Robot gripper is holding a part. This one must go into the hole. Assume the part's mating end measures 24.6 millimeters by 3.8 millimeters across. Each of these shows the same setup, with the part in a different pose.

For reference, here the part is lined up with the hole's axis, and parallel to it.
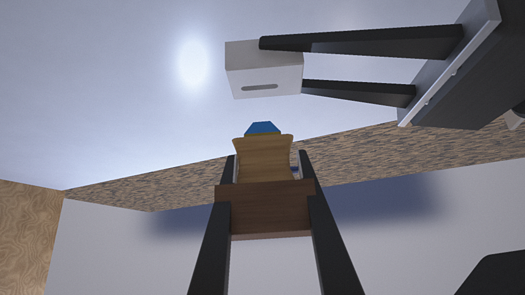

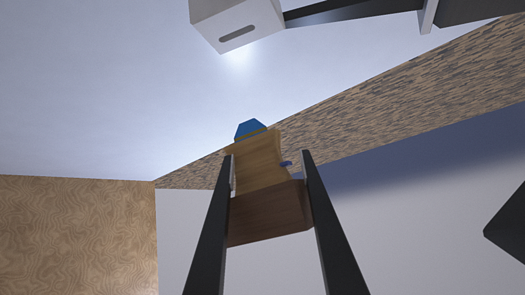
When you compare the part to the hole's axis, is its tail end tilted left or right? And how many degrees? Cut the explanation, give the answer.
Right, 6 degrees

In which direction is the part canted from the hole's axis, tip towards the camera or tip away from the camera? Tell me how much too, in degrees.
Towards, 5 degrees

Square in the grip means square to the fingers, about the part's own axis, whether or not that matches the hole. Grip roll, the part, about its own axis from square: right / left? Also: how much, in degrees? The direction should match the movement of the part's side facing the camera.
Left, 23 degrees

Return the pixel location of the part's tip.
(246, 121)

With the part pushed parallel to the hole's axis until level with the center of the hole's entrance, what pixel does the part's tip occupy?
(236, 51)
